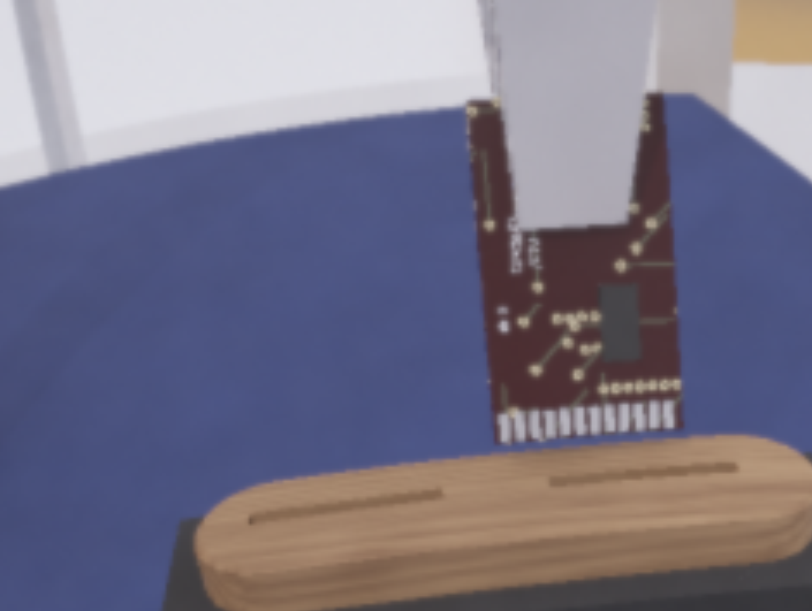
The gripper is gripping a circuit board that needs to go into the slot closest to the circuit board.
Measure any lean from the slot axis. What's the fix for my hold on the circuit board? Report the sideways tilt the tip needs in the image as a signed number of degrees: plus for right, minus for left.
-4°

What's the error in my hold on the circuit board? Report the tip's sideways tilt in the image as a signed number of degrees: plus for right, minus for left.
4°

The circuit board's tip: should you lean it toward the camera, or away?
away

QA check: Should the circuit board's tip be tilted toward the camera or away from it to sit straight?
The tip should be tilted 21° away from the camera.

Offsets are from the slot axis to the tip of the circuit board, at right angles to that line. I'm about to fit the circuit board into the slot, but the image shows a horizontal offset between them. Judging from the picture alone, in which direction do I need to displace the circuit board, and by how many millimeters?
Right, 7.5 mm.

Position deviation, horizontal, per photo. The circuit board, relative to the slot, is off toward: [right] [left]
Left

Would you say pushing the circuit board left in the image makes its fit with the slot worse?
Yes
